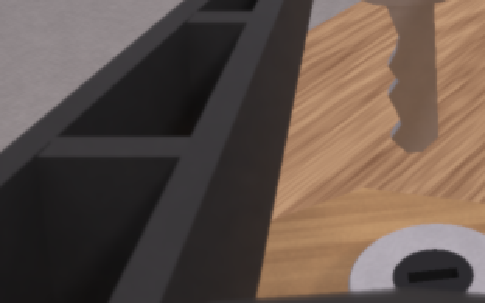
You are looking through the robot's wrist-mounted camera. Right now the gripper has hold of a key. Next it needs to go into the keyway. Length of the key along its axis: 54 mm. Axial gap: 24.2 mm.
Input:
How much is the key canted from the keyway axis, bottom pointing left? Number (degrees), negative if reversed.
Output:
1

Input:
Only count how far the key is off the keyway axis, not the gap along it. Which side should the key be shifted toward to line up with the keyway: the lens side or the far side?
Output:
the lens side

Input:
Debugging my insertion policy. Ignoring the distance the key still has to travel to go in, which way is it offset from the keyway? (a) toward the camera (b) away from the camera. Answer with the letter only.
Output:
b

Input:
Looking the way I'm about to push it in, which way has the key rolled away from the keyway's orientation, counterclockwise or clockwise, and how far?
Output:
Clockwise, 6°.

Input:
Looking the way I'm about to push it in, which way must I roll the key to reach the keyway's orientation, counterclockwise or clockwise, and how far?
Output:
Counterclockwise, 6°.

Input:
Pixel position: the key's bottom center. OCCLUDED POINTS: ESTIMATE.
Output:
(414, 148)

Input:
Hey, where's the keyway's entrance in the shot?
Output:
(433, 275)

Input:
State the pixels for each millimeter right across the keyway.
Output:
5.5

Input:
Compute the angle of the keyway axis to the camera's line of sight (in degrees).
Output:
51°

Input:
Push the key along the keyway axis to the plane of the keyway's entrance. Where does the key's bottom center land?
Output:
(421, 263)
